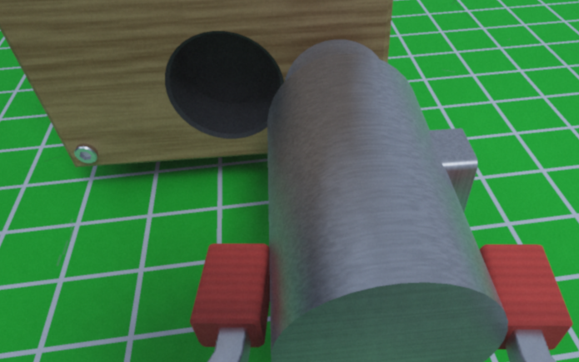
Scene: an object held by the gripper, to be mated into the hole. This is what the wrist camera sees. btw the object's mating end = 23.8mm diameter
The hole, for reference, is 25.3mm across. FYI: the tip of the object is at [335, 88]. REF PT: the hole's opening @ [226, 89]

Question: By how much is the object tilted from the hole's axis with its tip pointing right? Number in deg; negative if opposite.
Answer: 0
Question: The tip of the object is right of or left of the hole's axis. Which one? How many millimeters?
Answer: 25 mm right
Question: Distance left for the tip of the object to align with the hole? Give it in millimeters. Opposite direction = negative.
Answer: 25
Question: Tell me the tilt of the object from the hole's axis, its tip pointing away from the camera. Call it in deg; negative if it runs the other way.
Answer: -1
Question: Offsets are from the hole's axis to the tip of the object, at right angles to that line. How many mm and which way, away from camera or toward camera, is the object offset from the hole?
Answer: 1 mm toward the camera.
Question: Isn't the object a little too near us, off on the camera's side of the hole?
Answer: Yes
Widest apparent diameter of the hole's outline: 114 px
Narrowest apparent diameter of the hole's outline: 98 px
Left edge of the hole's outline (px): [170, 91]
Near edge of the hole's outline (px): [218, 35]
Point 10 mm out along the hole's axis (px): [223, 114]
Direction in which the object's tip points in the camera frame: [-0.10, -0.75, 0.66]
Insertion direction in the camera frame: [-0.09, -0.74, 0.67]
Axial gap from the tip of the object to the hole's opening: 2 mm
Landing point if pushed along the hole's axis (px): [334, 83]
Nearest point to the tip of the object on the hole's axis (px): [225, 94]
